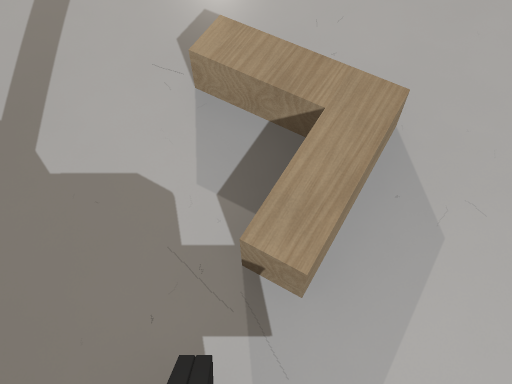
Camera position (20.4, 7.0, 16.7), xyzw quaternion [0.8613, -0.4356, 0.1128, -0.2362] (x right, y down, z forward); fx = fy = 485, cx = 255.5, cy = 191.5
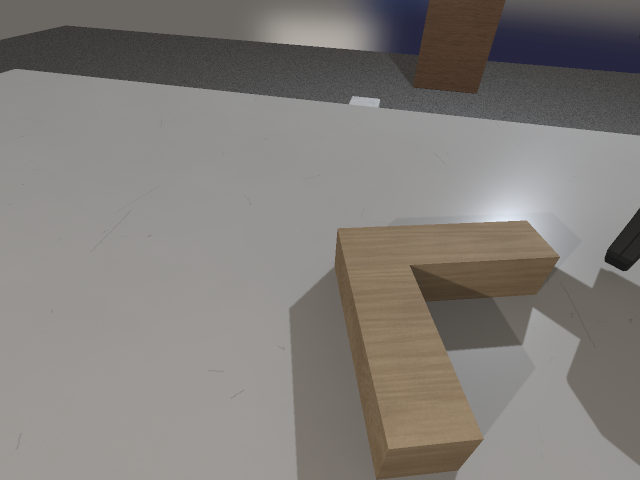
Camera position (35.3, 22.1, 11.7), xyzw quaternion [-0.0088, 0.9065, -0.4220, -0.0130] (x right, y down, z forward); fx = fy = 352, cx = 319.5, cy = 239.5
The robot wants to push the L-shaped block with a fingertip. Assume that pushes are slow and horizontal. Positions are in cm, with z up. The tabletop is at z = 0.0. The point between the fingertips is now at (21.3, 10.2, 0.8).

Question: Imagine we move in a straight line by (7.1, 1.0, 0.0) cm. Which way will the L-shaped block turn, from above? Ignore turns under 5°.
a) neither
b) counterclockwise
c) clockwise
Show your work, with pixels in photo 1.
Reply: The push goes from (197, 377) to (298, 199).
In photo 1, it goes mostly up.
The center of mass is at (301, 131). Projected to the push's height, it's at (301, 136).
The push's line passes right of the center of mass.
Pushing up, right of the center of mass, turns it counterclockwise.
Answer: b

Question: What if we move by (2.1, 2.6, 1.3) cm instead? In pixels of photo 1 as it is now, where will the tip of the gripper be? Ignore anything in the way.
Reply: (171, 262)

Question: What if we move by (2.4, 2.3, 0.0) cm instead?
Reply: (191, 275)
